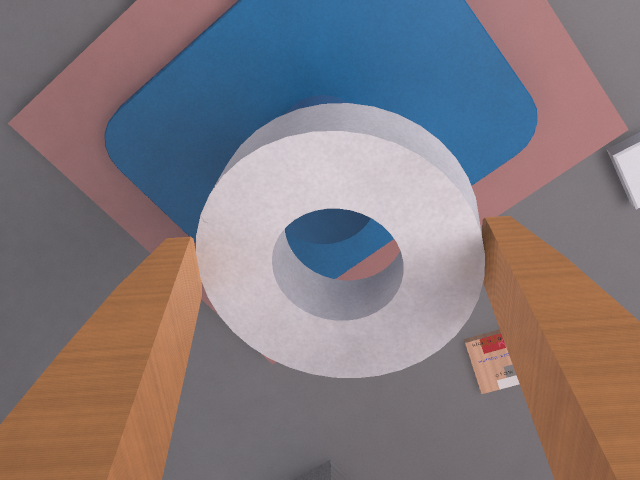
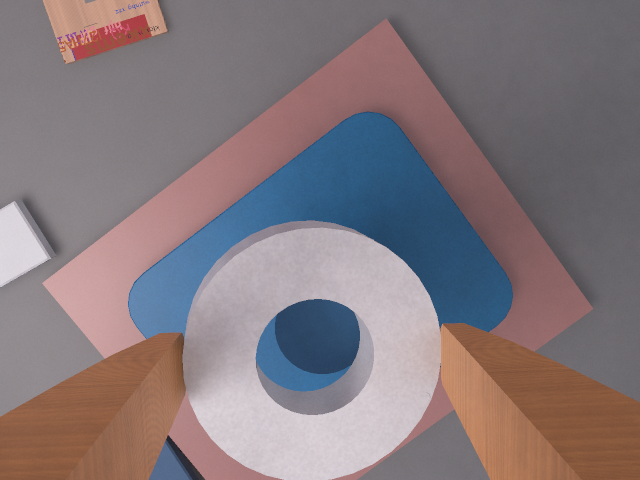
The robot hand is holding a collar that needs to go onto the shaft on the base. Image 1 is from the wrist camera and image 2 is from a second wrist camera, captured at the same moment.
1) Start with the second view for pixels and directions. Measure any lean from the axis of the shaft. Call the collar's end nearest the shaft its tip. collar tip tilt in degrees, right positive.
-7
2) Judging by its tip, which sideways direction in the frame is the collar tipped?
Left
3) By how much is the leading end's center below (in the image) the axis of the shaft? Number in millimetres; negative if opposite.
-1.0
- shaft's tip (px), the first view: [323, 197]
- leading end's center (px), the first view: [344, 229]
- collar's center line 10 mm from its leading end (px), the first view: [339, 254]
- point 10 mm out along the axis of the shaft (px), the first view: [324, 219]
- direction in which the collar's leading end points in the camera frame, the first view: [0.12, -0.50, 0.86]
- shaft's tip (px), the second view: [322, 327]
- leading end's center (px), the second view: [306, 338]
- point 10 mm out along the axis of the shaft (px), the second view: [324, 339]
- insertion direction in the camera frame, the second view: [-0.02, -0.13, 0.99]
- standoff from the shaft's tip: 13.2 mm
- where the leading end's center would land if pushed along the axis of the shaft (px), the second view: [306, 324]
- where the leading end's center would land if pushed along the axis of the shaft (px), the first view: [342, 201]
